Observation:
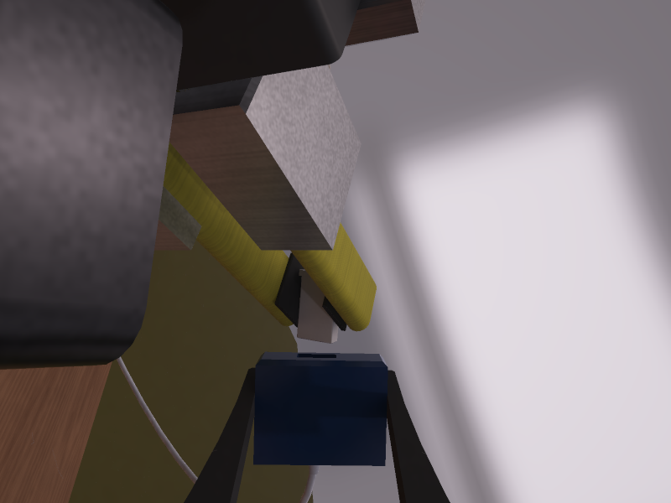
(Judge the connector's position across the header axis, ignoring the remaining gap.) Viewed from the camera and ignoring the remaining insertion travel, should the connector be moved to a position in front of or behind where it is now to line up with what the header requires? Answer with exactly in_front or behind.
behind
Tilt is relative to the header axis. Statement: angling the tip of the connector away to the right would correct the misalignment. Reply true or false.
true
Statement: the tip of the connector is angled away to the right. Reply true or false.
false
